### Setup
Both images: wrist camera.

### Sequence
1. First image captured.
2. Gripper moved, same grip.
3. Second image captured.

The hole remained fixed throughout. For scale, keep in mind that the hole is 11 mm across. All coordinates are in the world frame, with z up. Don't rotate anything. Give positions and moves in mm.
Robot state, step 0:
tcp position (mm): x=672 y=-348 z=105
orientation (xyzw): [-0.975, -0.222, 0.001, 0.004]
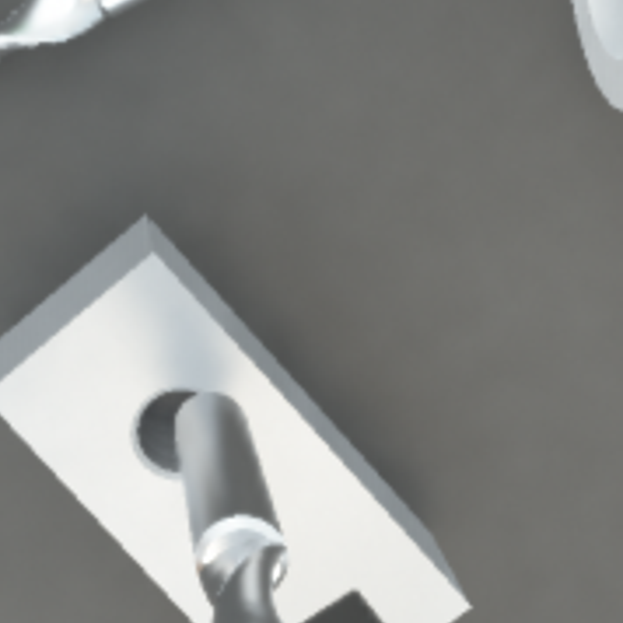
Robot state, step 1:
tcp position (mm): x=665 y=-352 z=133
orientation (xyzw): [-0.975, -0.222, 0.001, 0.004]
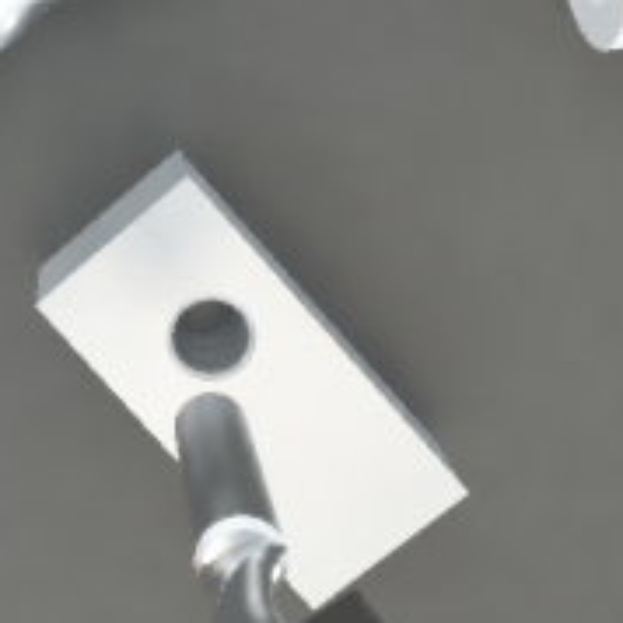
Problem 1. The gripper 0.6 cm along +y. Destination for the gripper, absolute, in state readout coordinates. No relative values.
x=665 y=-346 z=133
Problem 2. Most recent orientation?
[-0.975, -0.222, 0.001, 0.004]
